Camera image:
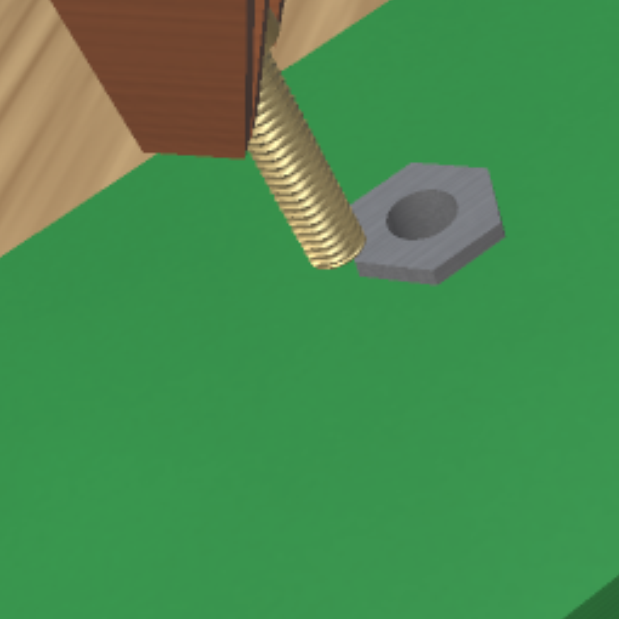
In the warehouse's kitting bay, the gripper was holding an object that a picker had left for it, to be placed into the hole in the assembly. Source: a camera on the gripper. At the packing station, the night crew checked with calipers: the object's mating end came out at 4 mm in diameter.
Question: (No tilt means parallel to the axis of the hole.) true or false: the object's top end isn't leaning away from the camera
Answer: false
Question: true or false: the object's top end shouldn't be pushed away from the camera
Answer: true
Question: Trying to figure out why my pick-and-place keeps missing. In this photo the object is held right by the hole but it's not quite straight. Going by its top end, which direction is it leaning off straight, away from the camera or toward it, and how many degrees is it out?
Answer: Away from the camera, 7°
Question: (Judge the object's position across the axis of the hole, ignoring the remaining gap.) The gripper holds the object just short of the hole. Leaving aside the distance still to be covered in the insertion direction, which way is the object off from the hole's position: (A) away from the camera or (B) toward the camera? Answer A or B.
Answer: B
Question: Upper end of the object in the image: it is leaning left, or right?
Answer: left
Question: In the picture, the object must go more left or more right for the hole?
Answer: More right
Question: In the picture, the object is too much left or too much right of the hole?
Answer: Too much left
